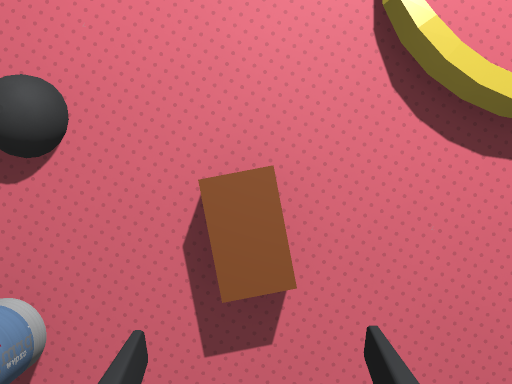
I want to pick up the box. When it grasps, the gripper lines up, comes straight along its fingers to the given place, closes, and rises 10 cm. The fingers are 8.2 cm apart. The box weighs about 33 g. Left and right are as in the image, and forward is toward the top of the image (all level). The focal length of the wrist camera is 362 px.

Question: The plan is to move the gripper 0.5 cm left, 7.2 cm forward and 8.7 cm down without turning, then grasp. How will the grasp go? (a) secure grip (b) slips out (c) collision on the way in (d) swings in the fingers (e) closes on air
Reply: e
